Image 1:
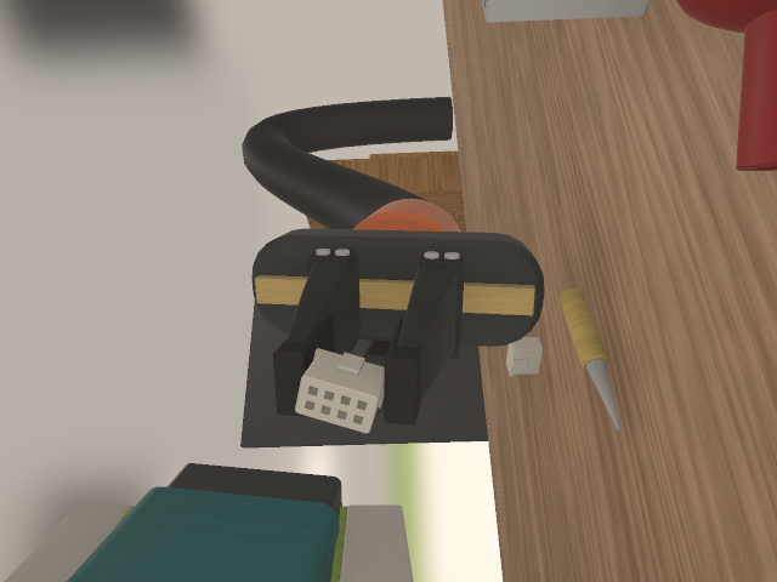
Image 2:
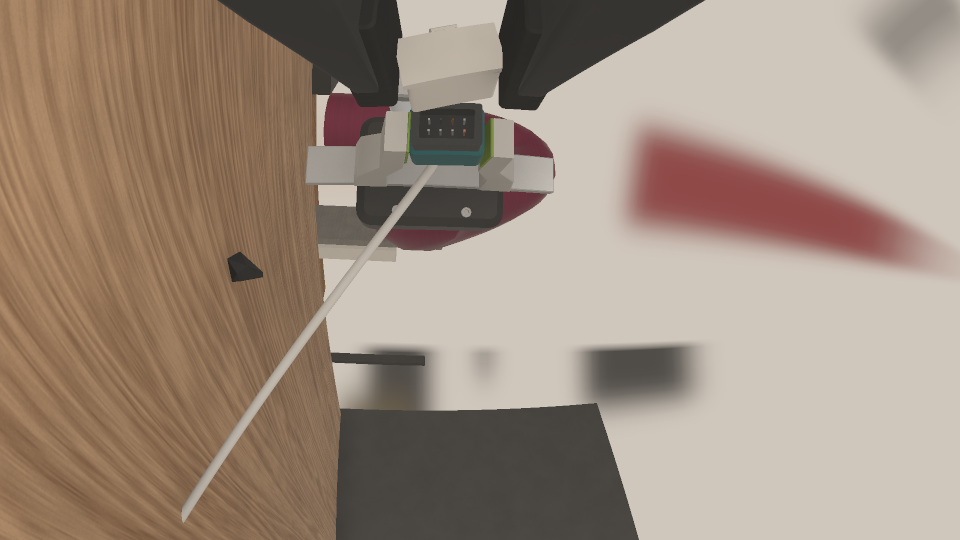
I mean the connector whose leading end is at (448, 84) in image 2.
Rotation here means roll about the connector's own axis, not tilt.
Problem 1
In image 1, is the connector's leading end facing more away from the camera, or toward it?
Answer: Toward
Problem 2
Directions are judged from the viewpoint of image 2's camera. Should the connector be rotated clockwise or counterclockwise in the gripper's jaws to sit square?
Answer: Clockwise
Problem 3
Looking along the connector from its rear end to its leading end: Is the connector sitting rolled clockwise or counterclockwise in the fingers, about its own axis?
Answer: Counterclockwise
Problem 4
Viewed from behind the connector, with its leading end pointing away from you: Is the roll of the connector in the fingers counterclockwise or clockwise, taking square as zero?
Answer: Counterclockwise
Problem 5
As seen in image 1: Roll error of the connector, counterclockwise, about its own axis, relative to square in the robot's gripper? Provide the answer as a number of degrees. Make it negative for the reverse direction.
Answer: -14
